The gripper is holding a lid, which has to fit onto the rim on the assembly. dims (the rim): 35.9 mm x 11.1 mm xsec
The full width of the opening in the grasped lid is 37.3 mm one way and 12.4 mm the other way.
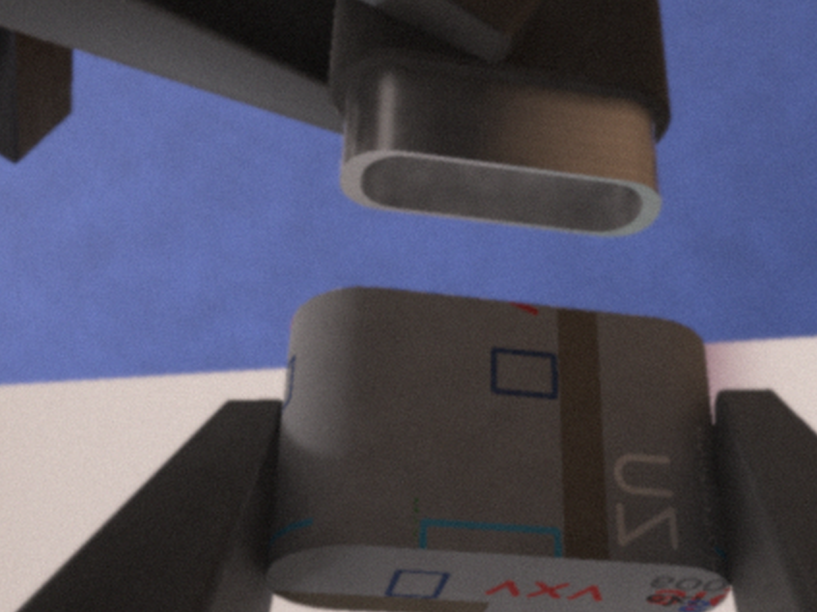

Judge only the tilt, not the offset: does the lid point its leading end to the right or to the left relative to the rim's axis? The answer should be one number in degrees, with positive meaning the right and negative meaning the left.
0
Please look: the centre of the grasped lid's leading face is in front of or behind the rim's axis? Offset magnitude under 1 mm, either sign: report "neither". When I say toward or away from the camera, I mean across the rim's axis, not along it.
In front
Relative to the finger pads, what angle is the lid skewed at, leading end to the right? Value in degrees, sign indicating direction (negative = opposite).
0
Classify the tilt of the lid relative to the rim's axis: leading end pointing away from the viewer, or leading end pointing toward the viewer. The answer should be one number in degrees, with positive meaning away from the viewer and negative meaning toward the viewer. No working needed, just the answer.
0
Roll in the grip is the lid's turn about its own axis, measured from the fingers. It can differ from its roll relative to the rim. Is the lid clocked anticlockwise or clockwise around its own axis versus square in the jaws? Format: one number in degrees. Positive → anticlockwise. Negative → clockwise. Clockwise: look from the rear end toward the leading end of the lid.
-13
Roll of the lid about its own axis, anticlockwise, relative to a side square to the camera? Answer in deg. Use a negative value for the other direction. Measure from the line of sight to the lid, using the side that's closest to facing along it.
-13
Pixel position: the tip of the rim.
[503, 195]
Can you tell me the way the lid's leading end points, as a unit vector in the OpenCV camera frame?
[-0.05, -0.78, 0.62]
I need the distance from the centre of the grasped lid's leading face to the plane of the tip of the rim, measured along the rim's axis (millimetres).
23.3 mm
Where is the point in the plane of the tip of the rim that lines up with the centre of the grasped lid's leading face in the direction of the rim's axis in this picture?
[501, 146]
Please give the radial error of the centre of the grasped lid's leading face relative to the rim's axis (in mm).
8.9 mm
